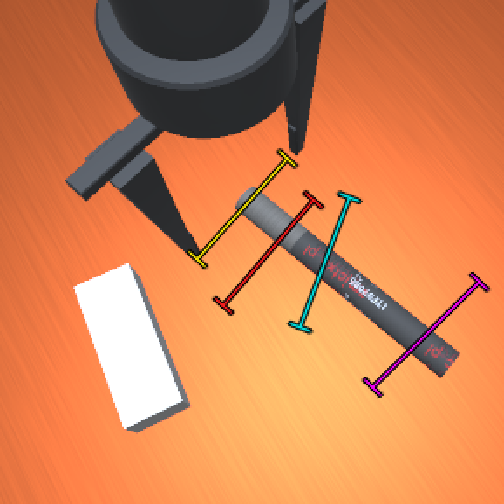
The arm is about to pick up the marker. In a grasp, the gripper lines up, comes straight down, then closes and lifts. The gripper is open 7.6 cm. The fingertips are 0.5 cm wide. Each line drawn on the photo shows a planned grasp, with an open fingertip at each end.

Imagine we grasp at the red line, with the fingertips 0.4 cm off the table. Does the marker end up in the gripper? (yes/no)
yes
